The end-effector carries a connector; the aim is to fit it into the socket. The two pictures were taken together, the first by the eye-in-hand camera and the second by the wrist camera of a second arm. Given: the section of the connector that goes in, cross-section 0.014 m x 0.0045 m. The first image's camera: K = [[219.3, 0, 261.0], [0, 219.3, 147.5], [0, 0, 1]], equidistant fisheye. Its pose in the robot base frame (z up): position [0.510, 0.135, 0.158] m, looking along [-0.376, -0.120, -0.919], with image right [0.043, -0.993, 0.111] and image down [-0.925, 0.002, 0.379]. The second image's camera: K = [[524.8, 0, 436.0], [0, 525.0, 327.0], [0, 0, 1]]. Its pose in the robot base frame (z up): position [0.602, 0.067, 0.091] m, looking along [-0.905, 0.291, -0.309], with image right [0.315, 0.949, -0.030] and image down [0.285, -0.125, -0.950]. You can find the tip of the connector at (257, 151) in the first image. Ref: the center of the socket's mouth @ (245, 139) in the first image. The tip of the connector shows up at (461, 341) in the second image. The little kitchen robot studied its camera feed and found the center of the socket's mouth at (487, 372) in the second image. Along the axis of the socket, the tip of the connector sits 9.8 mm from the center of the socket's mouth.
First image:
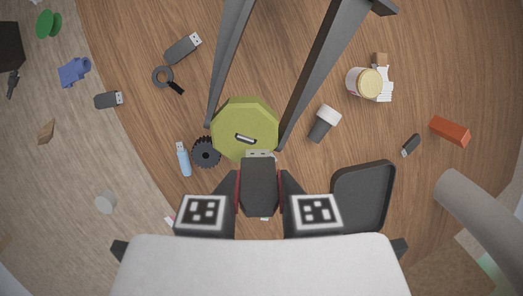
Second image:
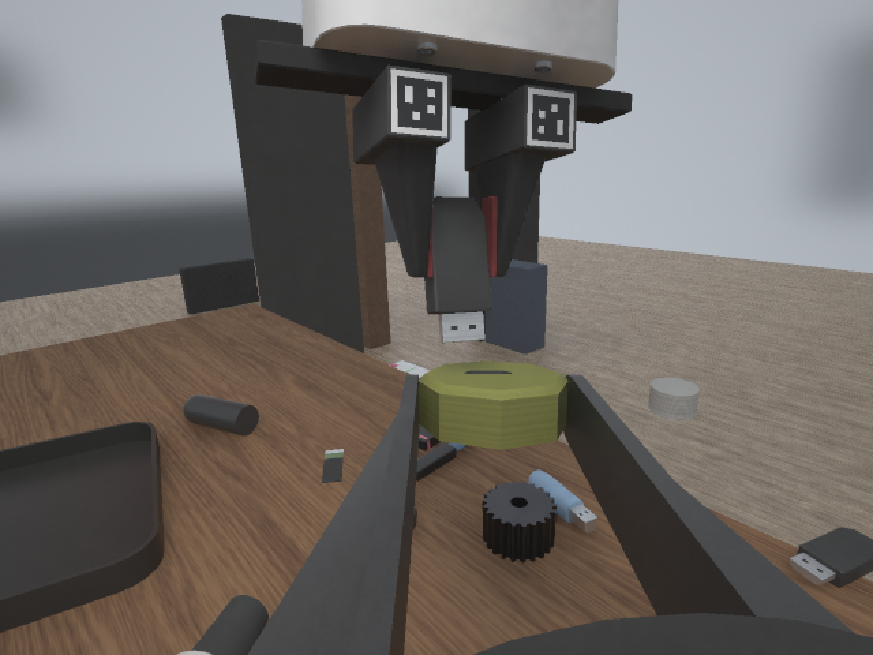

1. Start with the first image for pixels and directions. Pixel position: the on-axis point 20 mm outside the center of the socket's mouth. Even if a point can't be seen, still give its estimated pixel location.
(243, 157)
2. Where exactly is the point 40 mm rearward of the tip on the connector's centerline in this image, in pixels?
(259, 206)
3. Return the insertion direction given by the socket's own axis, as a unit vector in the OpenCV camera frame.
[-0.01, -0.53, 0.85]
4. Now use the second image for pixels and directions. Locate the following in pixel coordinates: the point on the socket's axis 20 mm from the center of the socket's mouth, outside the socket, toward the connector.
(488, 308)
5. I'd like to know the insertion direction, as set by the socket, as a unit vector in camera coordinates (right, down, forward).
[0.00, 0.99, 0.13]
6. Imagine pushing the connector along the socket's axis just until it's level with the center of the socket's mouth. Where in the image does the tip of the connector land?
(461, 372)
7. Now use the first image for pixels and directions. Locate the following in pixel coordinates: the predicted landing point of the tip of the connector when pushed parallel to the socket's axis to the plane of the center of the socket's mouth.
(257, 143)
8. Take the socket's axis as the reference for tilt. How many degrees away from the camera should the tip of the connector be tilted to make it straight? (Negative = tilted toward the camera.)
8.3°
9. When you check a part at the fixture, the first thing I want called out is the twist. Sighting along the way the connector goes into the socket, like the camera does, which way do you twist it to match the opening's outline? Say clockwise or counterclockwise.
clockwise
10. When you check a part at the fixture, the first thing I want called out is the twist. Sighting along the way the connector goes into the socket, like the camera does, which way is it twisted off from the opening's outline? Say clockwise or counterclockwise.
counterclockwise
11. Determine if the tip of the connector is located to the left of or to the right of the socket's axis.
Right
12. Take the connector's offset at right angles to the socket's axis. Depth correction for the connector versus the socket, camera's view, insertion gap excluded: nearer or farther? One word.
nearer
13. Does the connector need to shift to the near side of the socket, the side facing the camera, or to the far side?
near
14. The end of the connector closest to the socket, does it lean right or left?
It leans left.
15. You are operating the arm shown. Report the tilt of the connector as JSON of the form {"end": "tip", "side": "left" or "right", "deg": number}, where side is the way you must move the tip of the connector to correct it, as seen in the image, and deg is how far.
{"end": "tip", "side": "right", "deg": 1.6}
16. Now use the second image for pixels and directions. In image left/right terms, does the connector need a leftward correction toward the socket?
No
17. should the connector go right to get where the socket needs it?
yes
